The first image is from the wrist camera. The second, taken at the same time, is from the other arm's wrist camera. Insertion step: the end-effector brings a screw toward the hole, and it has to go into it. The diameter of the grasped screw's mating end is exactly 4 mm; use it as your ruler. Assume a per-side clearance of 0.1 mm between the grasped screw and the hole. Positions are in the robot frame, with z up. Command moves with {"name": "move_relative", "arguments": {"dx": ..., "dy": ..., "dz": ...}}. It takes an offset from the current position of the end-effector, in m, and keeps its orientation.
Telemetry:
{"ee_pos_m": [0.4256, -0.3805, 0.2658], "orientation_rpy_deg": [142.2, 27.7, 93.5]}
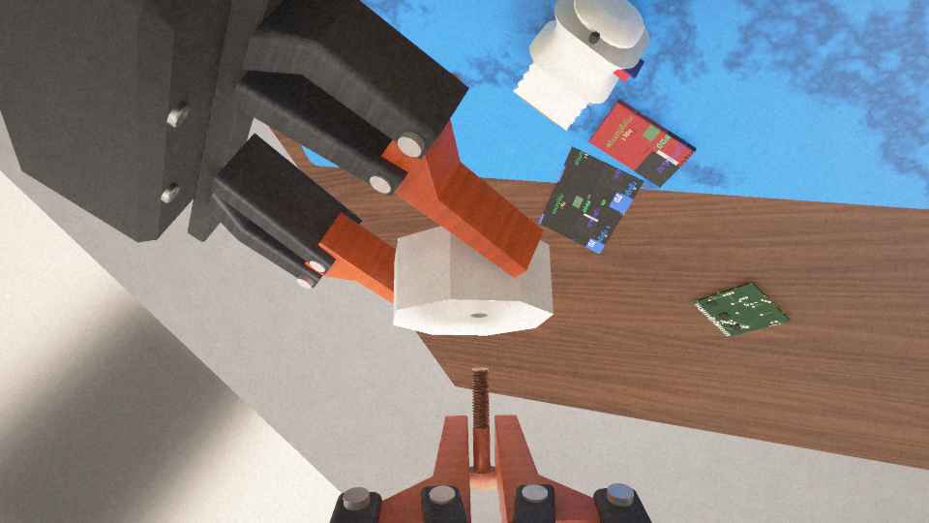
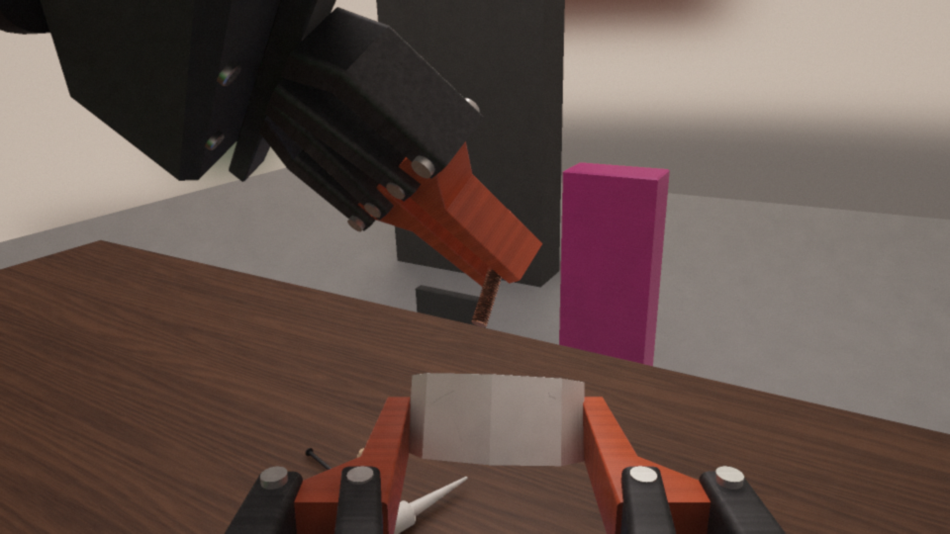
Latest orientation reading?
[142.2, 27.7, 93.5]

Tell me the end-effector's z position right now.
0.2658 m

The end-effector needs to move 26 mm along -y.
{"name": "move_relative", "arguments": {"dx": 0.0000, "dy": -0.0260, "dz": 0.0000}}
